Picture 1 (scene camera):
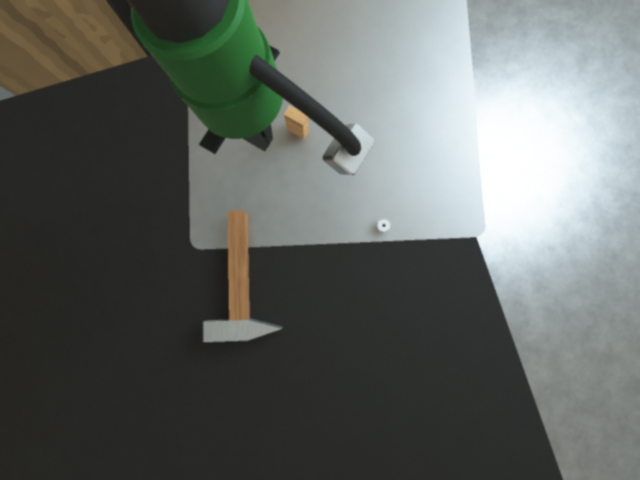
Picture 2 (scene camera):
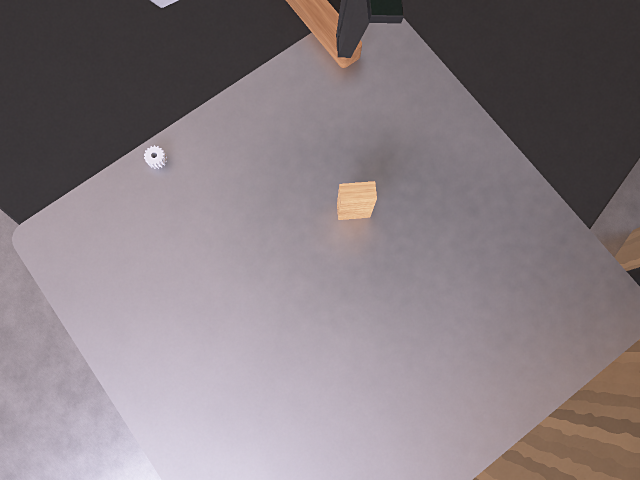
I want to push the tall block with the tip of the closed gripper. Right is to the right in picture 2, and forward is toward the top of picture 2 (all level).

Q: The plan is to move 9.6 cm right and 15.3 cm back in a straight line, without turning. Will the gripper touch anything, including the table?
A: No
